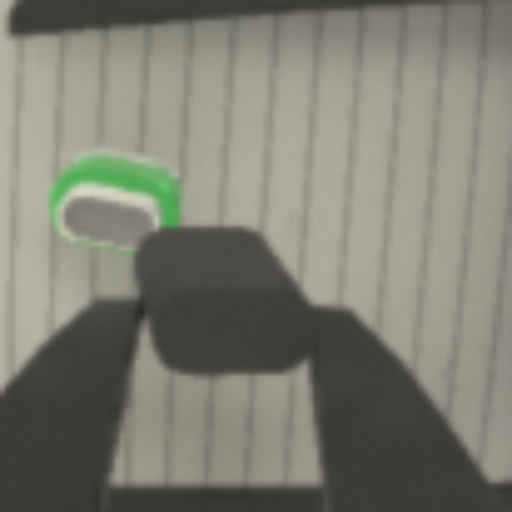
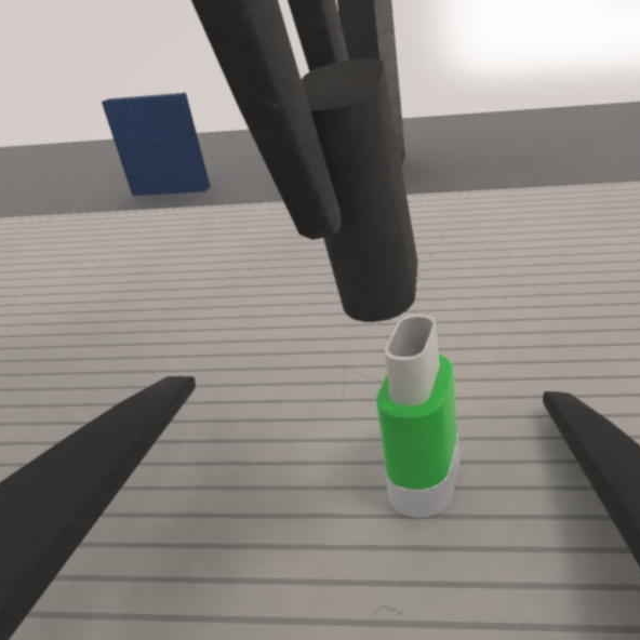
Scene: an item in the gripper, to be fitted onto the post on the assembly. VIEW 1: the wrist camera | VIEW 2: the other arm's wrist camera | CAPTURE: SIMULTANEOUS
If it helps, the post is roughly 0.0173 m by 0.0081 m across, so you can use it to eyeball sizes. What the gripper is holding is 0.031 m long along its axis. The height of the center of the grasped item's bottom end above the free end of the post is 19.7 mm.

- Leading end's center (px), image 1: (202, 262)
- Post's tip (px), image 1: (108, 222)
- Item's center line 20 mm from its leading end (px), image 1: (222, 303)
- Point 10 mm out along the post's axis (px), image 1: (102, 233)
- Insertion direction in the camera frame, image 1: [-0.07, -0.15, 0.99]
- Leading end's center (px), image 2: (382, 283)
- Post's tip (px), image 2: (411, 335)
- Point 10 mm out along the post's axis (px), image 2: (406, 291)
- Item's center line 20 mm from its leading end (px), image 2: (356, 166)
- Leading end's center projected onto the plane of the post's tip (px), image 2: (394, 383)
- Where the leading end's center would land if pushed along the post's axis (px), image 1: (203, 238)

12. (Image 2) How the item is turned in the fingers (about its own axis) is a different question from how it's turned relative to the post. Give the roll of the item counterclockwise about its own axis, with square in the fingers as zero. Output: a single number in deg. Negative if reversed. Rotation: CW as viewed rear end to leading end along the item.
0

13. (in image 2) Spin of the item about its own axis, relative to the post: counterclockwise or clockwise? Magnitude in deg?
10° counterclockwise

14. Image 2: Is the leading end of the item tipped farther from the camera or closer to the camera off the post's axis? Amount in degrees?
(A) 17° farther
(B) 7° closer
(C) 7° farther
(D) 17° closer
C

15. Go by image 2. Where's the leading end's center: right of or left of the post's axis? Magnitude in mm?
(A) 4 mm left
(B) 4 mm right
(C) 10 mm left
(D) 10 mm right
A

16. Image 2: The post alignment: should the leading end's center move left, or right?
Right

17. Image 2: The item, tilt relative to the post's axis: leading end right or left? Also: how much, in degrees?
5° right

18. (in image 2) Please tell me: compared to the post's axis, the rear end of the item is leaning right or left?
Left

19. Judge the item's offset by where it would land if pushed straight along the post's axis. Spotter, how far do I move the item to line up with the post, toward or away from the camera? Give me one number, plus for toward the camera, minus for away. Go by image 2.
-15 mm

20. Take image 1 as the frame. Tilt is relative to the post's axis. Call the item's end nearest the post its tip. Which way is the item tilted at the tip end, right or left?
Left

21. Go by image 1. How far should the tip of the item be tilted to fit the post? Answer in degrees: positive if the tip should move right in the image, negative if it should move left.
+8°

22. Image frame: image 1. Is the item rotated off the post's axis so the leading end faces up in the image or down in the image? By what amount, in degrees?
4° up

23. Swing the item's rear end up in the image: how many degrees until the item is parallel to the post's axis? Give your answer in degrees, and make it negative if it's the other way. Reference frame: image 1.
4
